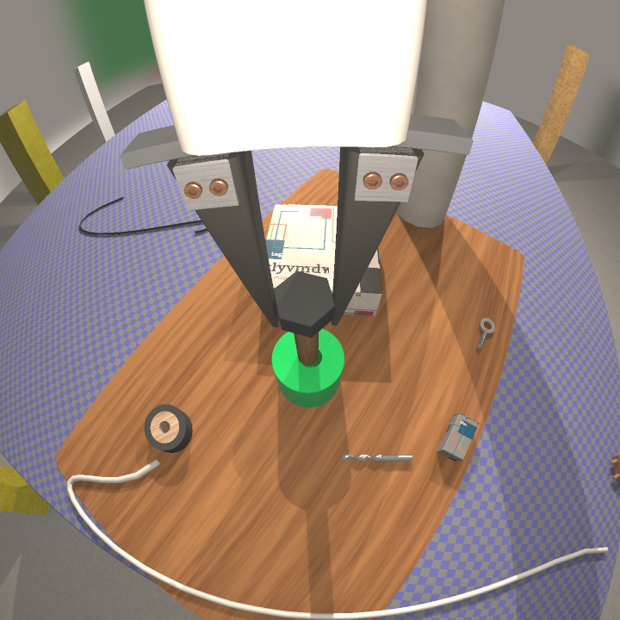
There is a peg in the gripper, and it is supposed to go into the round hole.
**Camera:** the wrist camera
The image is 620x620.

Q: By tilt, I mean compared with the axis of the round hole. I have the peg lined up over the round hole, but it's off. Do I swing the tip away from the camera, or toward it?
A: Toward the camera.
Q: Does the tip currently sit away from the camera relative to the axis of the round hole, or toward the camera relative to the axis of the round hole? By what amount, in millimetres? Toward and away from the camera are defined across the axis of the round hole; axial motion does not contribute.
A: away, 1 mm
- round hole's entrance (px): [310, 357]
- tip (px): [308, 355]
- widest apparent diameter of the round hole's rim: 23 px
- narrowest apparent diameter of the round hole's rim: 21 px
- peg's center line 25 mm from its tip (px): [307, 344]
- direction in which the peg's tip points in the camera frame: [0.02, 0.45, 0.89]
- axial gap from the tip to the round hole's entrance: 1 mm
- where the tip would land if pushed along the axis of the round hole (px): [308, 356]
